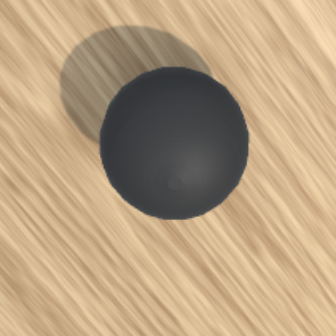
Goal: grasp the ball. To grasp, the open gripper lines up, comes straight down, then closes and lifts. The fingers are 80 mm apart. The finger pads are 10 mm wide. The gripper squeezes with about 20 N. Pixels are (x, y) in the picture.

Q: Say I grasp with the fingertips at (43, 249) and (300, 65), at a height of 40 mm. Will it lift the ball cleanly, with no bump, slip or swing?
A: No.
